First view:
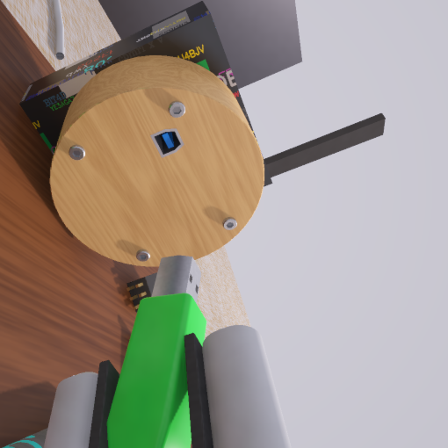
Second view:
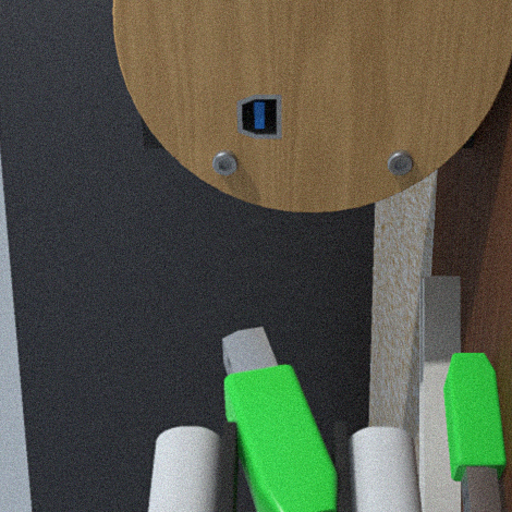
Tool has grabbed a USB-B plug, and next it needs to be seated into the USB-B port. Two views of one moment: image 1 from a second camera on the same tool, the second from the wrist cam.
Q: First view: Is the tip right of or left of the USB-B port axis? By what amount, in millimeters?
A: 0 mm

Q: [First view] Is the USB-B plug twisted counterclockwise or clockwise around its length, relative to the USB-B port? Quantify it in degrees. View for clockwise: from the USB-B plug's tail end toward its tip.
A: 0.0 deg

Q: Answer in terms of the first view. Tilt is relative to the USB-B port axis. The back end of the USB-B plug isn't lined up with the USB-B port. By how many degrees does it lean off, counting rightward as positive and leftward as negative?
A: -14.3°

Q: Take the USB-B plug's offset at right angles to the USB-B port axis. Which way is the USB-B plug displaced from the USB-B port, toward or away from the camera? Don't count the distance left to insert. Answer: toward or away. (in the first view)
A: toward

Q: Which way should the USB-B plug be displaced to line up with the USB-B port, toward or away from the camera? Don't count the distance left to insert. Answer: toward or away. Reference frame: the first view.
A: away

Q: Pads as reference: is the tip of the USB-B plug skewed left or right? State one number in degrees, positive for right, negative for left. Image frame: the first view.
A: +14.8

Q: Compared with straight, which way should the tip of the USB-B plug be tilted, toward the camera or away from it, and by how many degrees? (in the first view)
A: Away from the camera, 4.1°

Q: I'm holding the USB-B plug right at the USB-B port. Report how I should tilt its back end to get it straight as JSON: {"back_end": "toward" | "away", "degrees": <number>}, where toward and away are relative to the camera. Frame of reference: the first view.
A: {"back_end": "toward", "degrees": 4.1}
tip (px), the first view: (182, 266)
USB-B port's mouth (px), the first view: (168, 141)
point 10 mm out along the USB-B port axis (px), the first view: (169, 154)
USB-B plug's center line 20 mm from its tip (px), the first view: (167, 343)
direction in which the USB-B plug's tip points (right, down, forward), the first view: [0.20, -0.62, 0.75]
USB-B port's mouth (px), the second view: (259, 116)
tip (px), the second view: (242, 346)
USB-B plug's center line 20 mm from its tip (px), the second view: (270, 422)
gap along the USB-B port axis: 75 mm
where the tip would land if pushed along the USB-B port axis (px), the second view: (252, 144)
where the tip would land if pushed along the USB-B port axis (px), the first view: (164, 125)
